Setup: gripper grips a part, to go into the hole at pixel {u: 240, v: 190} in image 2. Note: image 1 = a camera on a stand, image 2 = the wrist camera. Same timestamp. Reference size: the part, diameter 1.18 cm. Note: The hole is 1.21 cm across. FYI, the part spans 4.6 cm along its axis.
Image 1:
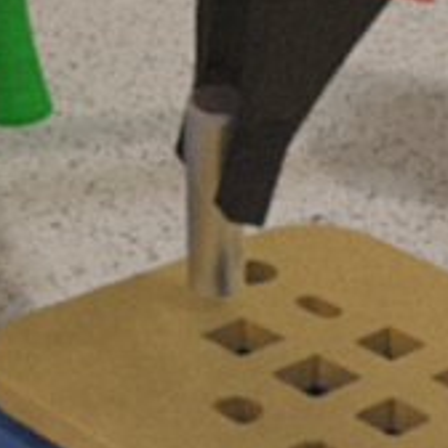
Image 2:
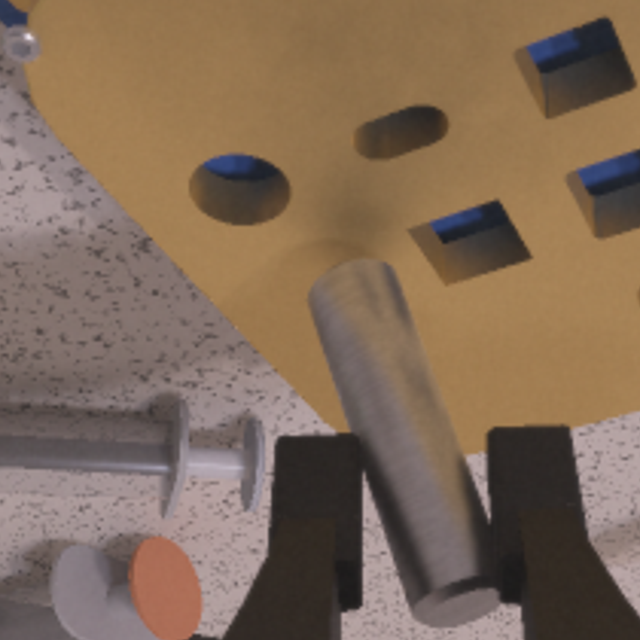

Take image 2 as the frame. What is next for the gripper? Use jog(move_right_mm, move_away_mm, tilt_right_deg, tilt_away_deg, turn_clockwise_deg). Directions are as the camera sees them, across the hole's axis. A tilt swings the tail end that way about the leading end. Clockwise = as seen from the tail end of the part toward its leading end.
jog(-13.4, -10.3, -16, -3, 0)
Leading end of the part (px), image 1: (215, 282)
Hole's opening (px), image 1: (249, 271)
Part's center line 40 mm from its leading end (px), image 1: (217, 125)
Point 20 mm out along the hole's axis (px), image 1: (249, 184)
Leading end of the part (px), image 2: (350, 282)
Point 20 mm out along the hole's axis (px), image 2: (234, 325)
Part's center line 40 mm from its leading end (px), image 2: (449, 563)
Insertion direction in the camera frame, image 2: [-0.04, -0.87, 0.50]
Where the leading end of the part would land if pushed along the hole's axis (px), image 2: (349, 252)
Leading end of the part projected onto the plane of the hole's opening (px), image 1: (215, 303)
